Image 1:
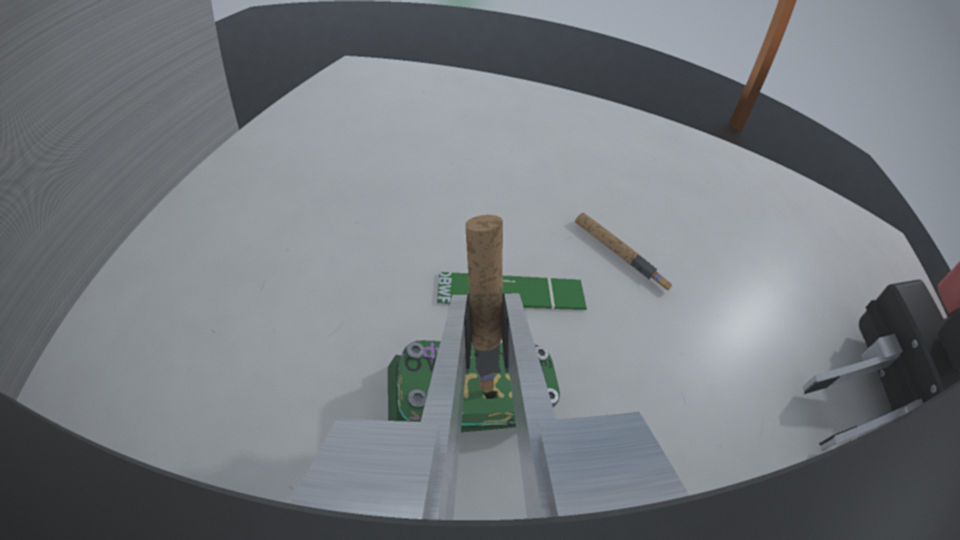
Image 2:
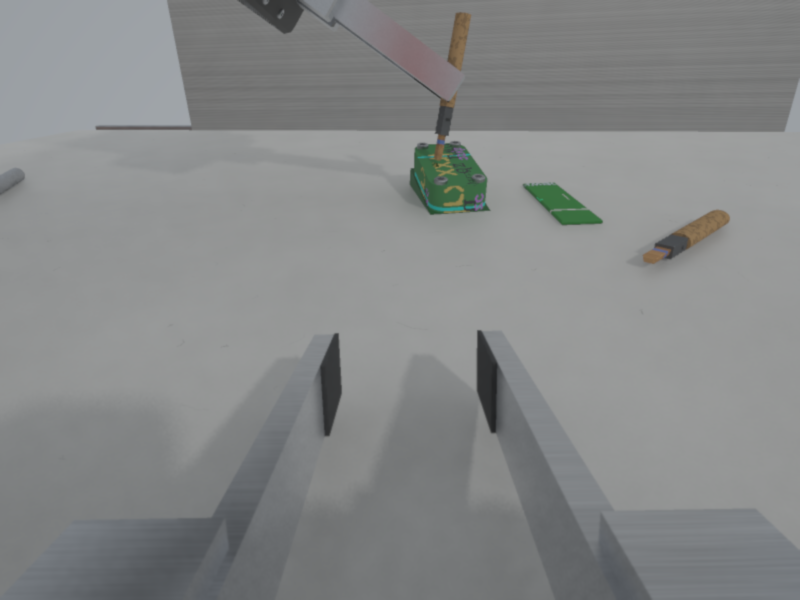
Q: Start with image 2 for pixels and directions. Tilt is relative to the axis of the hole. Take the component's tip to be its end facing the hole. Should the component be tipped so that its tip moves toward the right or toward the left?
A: Its tip should move toward the right.
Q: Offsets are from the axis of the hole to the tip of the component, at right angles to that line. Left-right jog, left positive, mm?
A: 0.8 mm
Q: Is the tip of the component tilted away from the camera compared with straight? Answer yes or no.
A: no
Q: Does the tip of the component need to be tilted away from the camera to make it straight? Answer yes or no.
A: yes
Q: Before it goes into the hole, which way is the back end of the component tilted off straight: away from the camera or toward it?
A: The back end is tilted 18° away from the camera.
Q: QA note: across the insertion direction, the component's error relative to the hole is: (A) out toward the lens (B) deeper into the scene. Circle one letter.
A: B
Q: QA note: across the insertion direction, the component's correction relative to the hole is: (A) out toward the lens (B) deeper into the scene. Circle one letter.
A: A
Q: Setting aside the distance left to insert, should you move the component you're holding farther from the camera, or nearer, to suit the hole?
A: Nearer
